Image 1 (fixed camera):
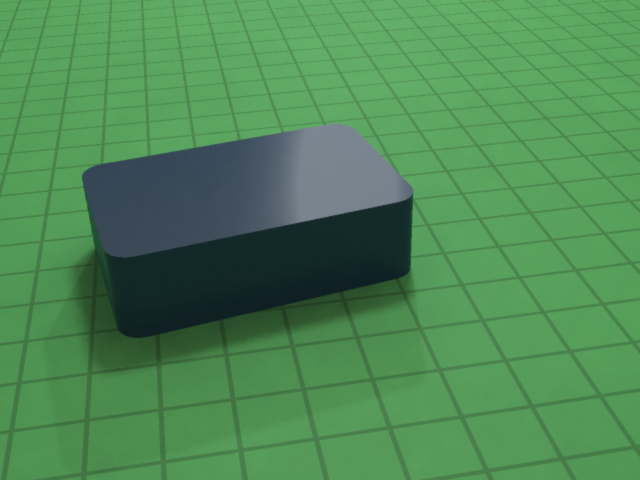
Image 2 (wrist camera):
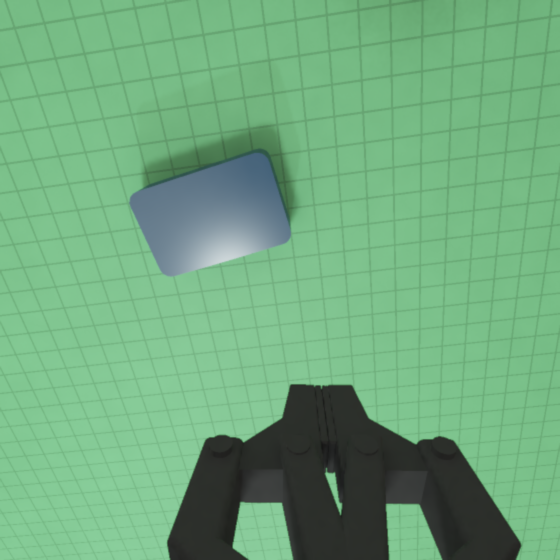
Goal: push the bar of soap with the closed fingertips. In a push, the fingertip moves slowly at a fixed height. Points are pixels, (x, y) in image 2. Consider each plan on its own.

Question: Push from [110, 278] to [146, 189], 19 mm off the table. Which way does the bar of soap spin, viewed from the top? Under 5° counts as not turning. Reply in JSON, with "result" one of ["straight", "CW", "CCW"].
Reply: {"result": "CW"}

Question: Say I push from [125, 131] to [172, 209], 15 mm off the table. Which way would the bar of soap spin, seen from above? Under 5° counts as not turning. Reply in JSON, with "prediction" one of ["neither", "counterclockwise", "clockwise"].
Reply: {"prediction": "counterclockwise"}

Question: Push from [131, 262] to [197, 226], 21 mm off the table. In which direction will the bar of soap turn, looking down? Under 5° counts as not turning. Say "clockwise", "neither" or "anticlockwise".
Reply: neither
